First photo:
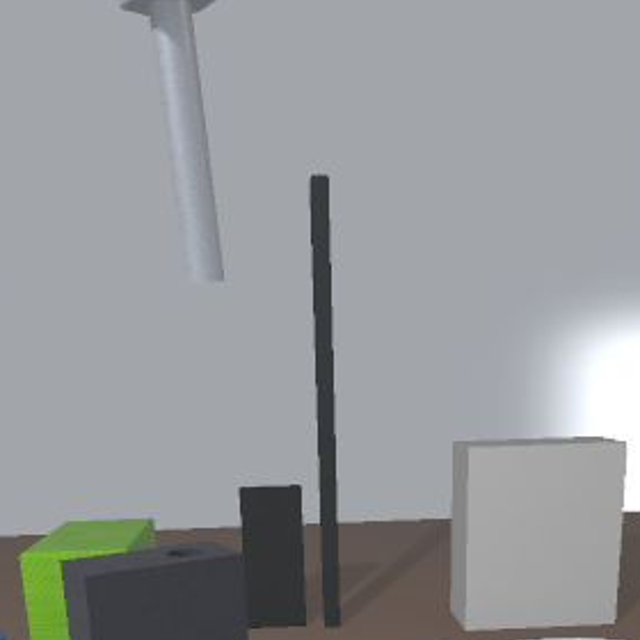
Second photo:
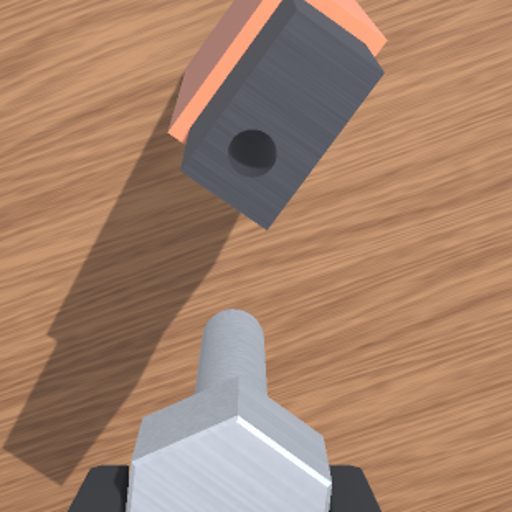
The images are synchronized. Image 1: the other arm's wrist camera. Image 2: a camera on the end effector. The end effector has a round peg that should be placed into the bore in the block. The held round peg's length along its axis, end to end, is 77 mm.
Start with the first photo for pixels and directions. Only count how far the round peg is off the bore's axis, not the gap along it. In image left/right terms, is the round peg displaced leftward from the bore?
No

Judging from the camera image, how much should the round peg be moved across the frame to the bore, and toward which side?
11 mm toward the left

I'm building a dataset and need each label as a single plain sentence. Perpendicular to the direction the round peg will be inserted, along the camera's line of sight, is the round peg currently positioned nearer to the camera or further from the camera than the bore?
It is positioned further from the camera.

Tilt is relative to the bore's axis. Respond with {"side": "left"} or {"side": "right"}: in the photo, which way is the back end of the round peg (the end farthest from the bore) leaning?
{"side": "left"}

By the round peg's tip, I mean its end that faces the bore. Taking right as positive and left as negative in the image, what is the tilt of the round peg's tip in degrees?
4°

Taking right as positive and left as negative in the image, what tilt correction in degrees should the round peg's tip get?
-4°

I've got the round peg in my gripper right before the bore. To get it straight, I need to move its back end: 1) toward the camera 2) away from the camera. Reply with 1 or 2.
2

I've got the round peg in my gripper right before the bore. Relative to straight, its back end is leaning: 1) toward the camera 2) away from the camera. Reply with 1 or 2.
1
